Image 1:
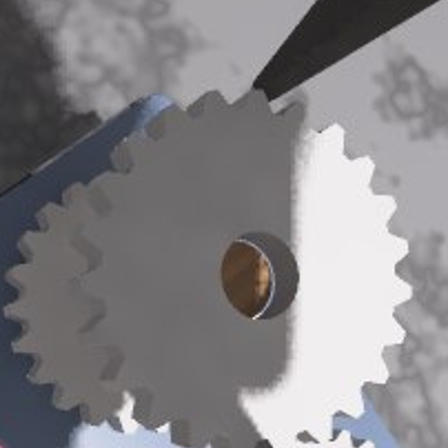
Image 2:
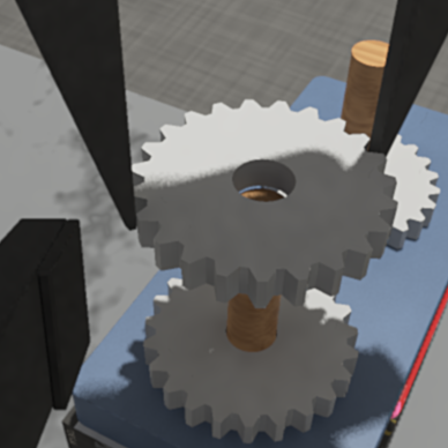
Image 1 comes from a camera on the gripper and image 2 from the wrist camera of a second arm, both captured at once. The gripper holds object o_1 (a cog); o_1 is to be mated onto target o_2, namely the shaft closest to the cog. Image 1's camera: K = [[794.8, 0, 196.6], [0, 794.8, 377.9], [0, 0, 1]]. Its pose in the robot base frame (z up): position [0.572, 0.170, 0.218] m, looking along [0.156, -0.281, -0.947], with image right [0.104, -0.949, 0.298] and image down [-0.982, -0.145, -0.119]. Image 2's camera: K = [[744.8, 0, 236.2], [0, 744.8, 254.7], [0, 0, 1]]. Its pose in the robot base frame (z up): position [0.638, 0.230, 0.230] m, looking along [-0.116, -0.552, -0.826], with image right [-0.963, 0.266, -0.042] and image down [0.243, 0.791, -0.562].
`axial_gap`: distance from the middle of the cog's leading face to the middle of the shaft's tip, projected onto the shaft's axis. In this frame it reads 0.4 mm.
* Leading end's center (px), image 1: (237, 281)
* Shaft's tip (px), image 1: (236, 281)
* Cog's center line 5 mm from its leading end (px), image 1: (251, 278)
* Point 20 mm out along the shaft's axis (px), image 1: (297, 267)
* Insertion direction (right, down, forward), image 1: [-0.40, -0.01, 0.92]
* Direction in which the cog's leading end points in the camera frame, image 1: [-0.39, -0.01, 0.92]
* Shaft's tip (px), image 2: (261, 208)
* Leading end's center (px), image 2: (261, 206)
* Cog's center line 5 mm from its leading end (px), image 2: (263, 190)
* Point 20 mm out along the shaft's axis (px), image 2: (267, 139)
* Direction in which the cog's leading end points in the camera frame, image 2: [-0.03, 0.67, 0.74]
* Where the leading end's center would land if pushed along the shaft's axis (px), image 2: (261, 208)
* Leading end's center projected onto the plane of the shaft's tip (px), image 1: (236, 281)
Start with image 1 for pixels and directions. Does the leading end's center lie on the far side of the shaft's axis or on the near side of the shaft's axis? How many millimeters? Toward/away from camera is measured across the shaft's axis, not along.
0 mm
